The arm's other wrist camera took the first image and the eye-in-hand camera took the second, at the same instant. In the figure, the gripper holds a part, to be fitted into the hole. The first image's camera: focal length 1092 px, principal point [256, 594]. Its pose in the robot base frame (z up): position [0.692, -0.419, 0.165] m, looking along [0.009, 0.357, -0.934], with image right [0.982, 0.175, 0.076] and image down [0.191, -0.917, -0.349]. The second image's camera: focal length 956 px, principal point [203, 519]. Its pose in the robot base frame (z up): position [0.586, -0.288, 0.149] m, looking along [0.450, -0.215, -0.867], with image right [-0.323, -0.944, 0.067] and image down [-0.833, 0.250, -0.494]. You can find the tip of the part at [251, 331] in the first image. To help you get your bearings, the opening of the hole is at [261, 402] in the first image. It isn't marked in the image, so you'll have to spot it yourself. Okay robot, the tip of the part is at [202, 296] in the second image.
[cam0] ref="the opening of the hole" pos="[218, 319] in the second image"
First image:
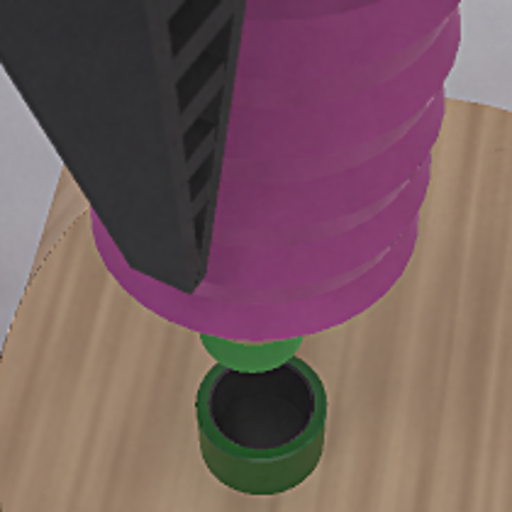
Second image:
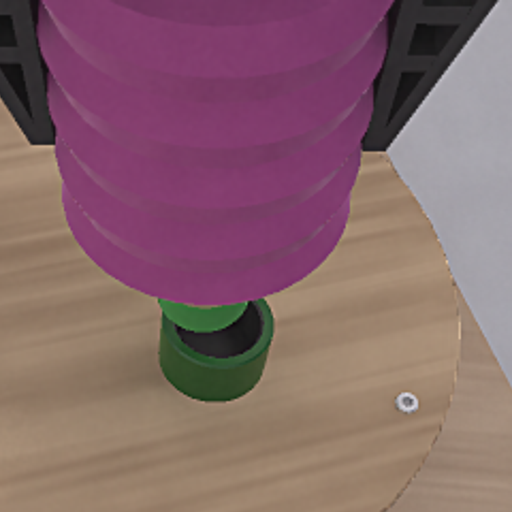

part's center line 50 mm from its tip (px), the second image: [213, 17]
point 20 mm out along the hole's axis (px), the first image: [260, 322]
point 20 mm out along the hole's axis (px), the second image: [232, 240]
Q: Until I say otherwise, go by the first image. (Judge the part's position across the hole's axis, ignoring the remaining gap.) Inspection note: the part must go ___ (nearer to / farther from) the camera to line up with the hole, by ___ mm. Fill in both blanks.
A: Nearer to, 5.0 mm
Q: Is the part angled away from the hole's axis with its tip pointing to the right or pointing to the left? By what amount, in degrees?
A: left, 2°
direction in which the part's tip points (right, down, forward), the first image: [-0.02, 0.42, 0.91]
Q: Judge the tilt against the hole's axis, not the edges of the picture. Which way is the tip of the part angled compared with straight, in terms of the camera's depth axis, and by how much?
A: Toward the camera, 4°
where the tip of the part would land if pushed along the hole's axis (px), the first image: [252, 373]
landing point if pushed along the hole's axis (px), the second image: [196, 335]
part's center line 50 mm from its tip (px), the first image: [261, 12]
